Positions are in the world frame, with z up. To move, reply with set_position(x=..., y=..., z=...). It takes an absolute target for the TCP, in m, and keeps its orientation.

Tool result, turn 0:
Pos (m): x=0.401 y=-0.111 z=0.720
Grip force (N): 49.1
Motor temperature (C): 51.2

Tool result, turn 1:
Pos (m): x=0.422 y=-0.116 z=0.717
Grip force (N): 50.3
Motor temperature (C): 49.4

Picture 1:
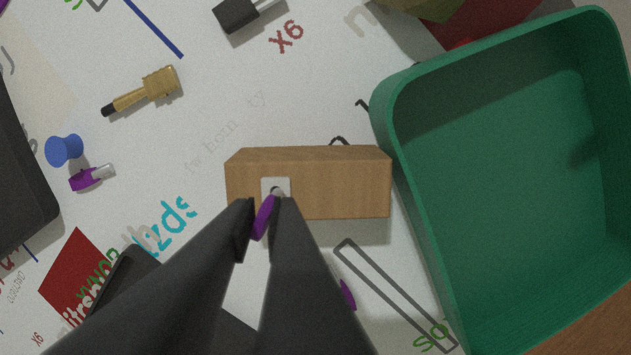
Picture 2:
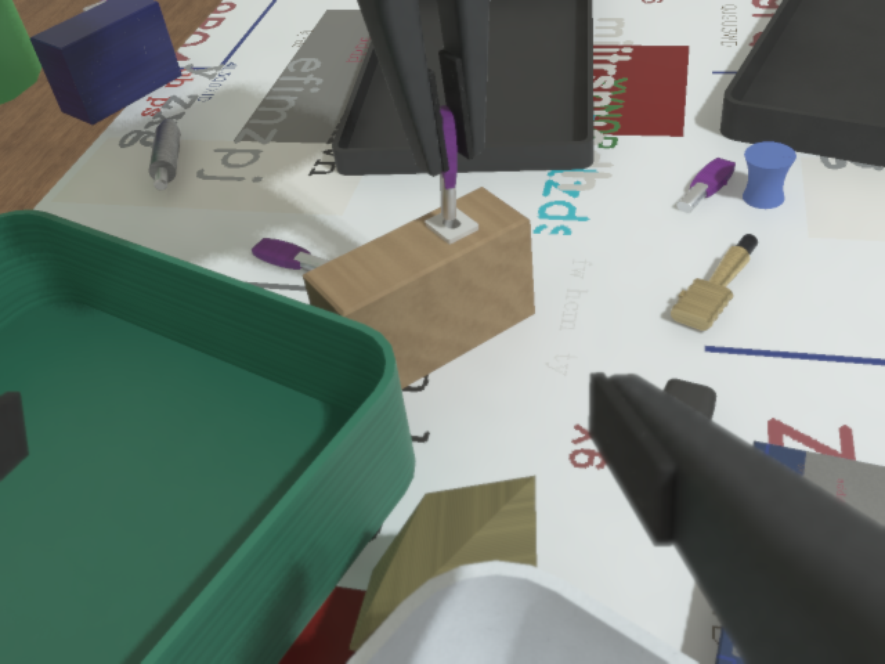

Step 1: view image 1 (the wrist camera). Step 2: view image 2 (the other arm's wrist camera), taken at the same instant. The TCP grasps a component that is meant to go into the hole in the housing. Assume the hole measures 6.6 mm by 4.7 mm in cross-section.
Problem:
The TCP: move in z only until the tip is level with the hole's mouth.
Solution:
set_position(x=0.422, y=-0.116, z=0.713)
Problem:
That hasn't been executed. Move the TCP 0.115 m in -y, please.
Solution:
set_position(x=0.422, y=-0.231, z=0.717)
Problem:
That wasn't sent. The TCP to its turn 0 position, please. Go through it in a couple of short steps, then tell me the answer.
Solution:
Now at x=0.422 y=-0.116 z=0.717
Move by x=-0.021 y=0.005 z=0.003
x: 0.422 - 0.021 = 0.401
y: -0.116 + 0.005 = -0.111
z: 0.717 + 0.003 = 0.720
Final answer: set_position(x=0.401, y=-0.111, z=0.720)
